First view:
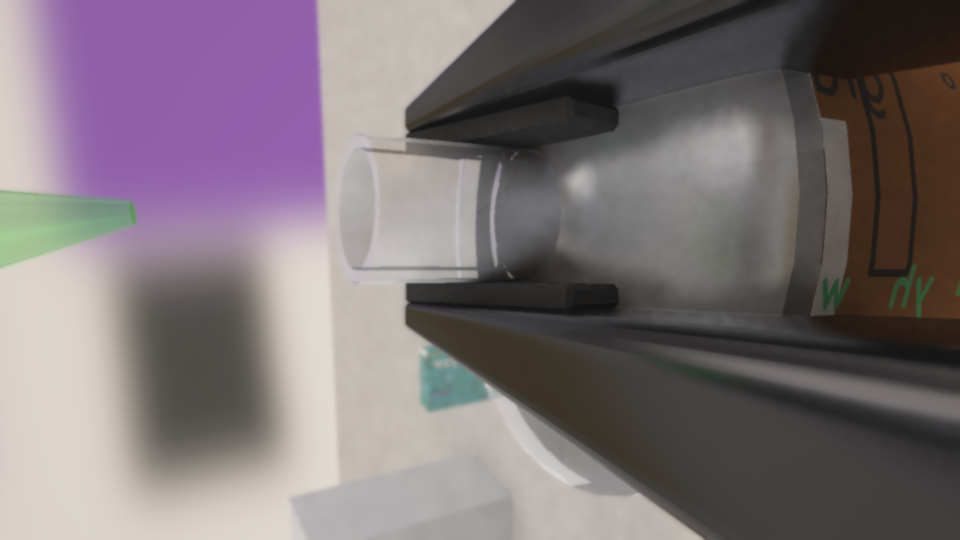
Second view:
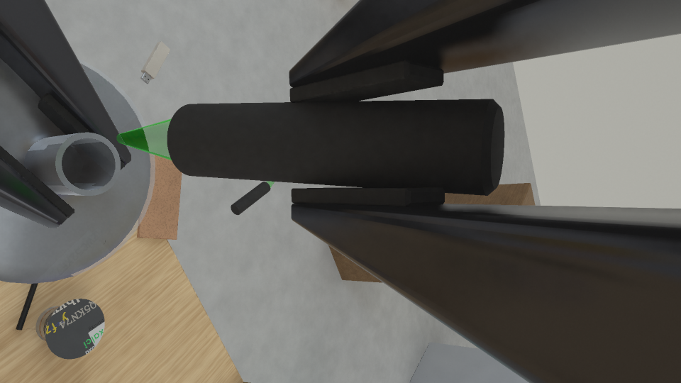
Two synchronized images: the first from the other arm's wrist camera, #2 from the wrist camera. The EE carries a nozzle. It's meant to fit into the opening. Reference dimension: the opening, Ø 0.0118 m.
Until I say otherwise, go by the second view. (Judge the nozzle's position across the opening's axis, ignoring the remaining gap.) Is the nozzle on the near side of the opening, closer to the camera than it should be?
Yes
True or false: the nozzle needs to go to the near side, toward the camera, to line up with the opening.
False
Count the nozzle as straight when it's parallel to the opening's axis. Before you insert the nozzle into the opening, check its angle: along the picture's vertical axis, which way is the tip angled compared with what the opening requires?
Up
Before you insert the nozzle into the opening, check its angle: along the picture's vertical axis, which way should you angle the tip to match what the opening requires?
Down
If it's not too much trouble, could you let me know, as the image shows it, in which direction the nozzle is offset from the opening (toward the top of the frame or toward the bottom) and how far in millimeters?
Toward the top of the frame, 4.9 mm
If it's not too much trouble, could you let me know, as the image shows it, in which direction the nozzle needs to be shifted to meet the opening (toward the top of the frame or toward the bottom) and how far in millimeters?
Toward the bottom of the frame, 4.9 mm
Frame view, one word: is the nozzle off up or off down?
up
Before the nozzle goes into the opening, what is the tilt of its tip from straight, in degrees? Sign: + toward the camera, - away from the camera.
+14°
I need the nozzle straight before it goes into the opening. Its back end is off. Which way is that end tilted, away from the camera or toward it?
Away from the camera.
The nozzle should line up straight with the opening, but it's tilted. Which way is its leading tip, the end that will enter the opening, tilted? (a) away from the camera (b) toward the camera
b
